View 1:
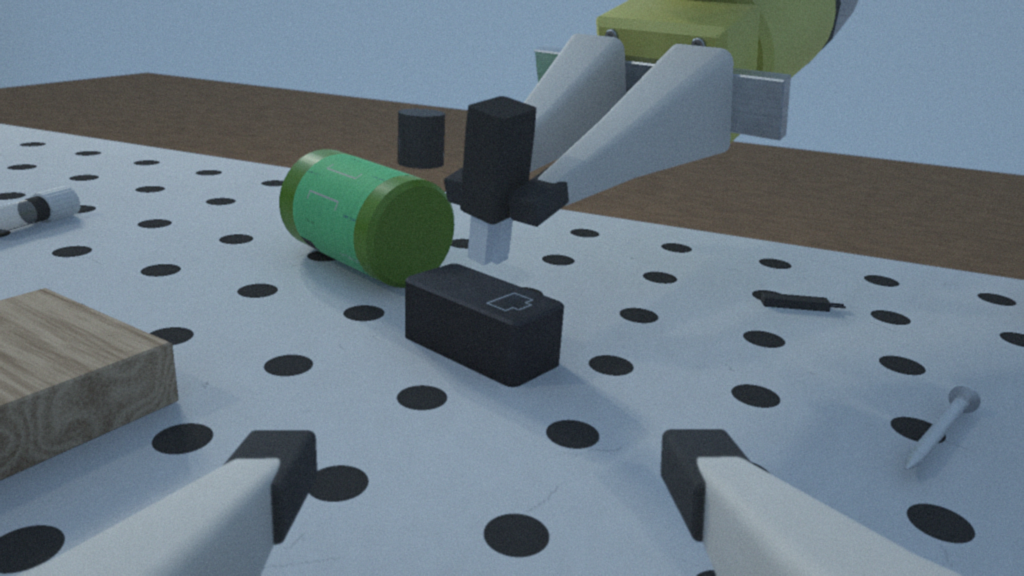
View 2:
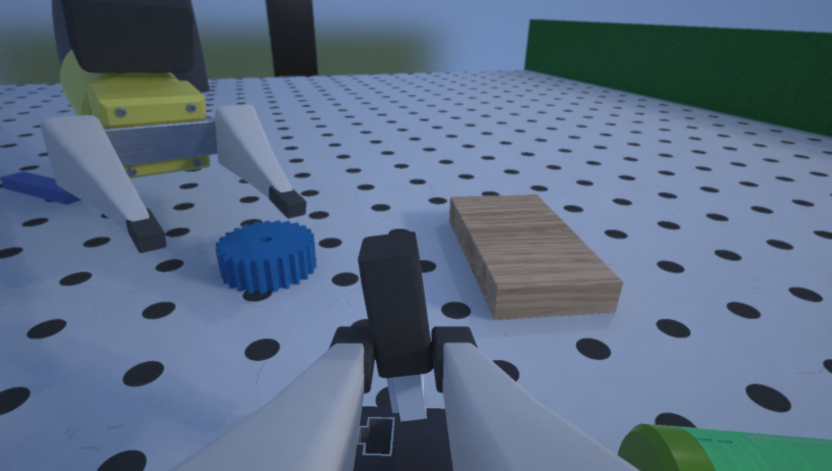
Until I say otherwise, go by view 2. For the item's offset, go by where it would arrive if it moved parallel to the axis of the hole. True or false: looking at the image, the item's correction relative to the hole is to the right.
False
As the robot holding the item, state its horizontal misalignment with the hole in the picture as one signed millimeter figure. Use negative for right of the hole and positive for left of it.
-9.4 mm
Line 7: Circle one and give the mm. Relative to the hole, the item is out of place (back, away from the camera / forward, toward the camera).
Forward, toward the camera, 0.6 mm
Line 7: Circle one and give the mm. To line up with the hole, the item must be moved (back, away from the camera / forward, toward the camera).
Back, away from the camera, 0.6 mm
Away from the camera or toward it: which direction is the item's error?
Toward the camera.
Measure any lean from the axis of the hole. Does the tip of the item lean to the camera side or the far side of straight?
It leans to the camera side, by 7°.
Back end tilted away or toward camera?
away
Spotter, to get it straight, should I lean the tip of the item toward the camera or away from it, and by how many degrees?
Away from the camera, 7°
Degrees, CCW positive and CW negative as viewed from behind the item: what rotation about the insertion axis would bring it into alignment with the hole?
-3°
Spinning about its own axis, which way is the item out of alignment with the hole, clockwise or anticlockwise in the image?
It's out anticlockwise.
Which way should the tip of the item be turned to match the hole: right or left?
Left
